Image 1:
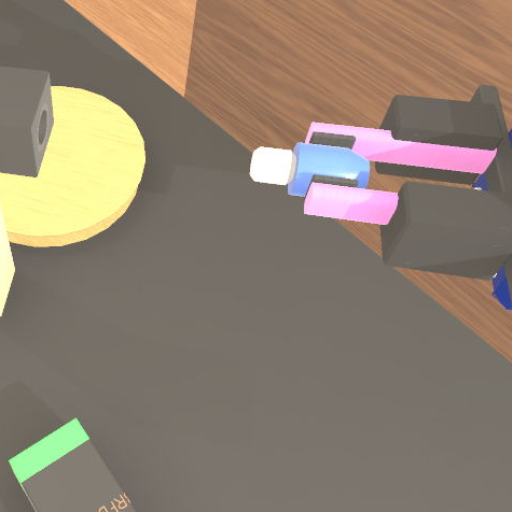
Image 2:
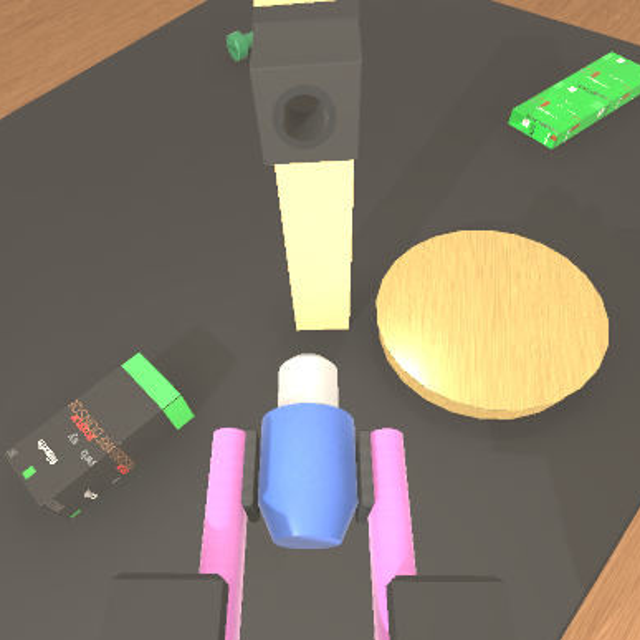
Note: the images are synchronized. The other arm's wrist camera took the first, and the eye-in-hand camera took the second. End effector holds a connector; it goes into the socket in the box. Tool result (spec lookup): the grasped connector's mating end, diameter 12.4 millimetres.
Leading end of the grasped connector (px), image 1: (252,163)
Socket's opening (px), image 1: (42,127)
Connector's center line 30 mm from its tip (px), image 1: (342,174)
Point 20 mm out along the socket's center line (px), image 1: (96,133)
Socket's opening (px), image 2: (304,118)
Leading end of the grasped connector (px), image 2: (308,364)
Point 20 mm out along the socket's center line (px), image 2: (303,166)
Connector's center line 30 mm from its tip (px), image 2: (307,502)
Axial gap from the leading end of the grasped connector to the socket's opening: 75.9 mm
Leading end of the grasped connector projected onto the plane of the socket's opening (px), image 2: (309,141)
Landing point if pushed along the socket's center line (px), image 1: (44,137)
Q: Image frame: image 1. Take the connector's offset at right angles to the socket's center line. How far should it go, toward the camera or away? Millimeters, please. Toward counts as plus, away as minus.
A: +5.8 mm
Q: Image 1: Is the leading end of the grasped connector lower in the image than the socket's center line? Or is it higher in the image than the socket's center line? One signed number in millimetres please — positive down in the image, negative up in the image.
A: 3.8
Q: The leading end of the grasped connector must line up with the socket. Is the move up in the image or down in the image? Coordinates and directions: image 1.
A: Up
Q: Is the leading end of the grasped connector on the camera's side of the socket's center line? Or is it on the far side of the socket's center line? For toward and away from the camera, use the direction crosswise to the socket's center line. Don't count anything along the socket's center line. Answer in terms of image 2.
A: Far side
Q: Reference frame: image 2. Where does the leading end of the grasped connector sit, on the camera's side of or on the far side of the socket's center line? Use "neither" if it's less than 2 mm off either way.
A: Far side
